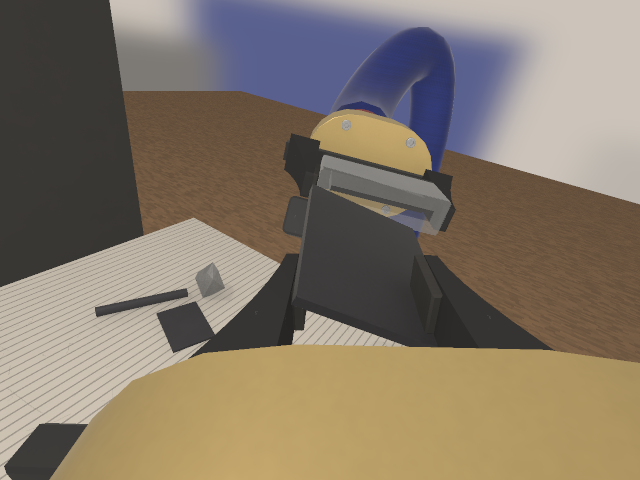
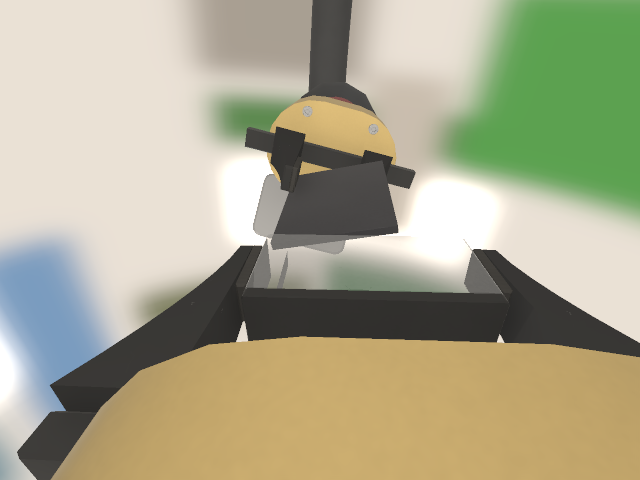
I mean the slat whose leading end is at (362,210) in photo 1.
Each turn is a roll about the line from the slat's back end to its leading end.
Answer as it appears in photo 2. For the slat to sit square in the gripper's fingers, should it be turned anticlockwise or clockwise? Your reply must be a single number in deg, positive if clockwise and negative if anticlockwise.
+25
